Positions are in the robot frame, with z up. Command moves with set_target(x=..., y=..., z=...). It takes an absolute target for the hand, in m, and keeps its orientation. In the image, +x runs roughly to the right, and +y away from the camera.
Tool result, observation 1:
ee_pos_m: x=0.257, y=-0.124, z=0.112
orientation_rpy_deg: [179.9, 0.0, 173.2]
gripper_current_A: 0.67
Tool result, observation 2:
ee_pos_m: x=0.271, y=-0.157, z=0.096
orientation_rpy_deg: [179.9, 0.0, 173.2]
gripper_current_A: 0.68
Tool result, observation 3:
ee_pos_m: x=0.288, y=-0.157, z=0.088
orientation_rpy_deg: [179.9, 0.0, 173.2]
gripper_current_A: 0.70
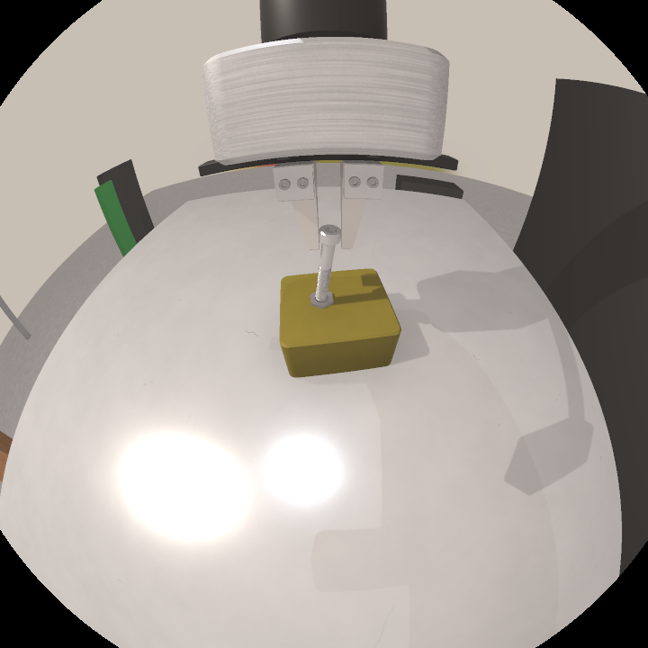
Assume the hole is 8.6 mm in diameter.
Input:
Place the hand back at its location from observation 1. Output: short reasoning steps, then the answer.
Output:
Now at x=0.288, y=-0.157, z=0.088
Move by x=-0.031, y=0.033, z=0.024
x: 0.288 - 0.031 = 0.257
y: -0.157 + 0.033 = -0.124
z: 0.088 + 0.024 = 0.112
So: set_target(x=0.257, y=-0.124, z=0.112)

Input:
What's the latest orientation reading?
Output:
[179.9, 0.0, 173.2]

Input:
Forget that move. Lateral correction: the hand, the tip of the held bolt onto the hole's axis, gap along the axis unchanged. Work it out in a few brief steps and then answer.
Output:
Now at x=0.288, y=-0.157, z=0.088
Move by x=0.000, y=0.004, z=0.000
x: 0.288 + 0.000 = 0.288
y: -0.157 + 0.004 = -0.153
z: 0.088 + 0.000 = 0.088
So: set_target(x=0.288, y=-0.153, z=0.088)
